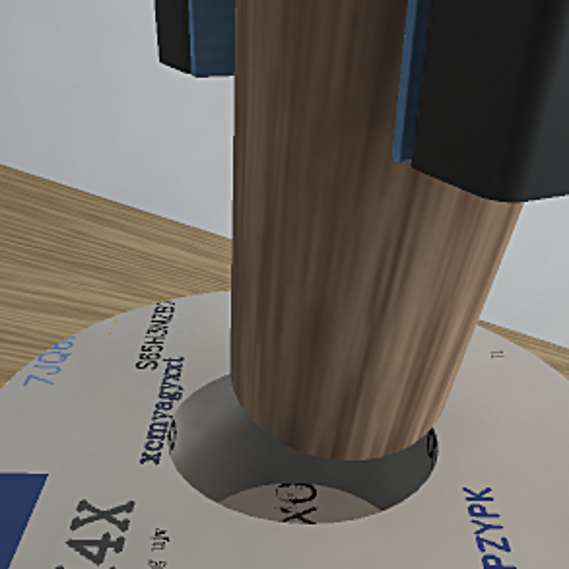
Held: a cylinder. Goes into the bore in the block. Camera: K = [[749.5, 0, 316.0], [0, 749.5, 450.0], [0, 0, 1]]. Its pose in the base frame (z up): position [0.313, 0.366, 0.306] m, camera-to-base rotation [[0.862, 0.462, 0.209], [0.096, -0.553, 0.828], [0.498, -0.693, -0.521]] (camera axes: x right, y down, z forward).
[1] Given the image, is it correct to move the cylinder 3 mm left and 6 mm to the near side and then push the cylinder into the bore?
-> No. Tilt the cylinder's rear end 4° left and 18° to the far side, pivoting on its tip. Then make that move, and push it straight in.
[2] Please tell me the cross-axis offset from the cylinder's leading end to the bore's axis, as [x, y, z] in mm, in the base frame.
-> [-2.6, -5.9, -1.7]
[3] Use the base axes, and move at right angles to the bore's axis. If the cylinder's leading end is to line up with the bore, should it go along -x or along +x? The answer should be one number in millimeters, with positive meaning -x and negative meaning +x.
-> 3
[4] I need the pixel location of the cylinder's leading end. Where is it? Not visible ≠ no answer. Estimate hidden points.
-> (337, 381)
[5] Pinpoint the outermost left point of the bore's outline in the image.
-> (169, 423)
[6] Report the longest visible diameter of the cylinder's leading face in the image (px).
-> 179
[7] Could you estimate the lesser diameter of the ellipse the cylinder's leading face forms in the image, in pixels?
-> 136
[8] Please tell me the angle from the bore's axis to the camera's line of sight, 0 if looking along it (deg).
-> 54
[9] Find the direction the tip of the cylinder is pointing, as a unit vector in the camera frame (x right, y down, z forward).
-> [-0.10, 0.57, 0.81]
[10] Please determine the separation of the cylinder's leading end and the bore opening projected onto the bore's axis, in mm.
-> 3
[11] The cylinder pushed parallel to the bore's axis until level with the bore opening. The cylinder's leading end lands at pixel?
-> (335, 405)
